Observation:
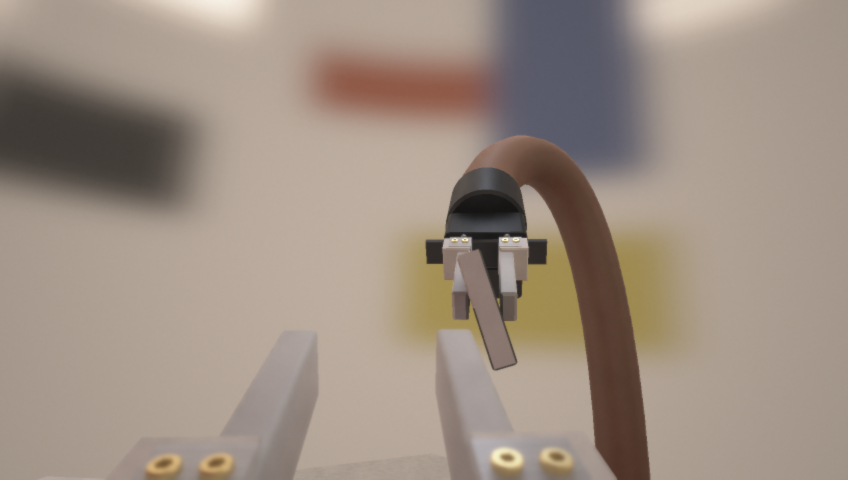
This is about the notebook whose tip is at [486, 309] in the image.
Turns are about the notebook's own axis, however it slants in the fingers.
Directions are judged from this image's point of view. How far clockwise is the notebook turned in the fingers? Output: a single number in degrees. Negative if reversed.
-18
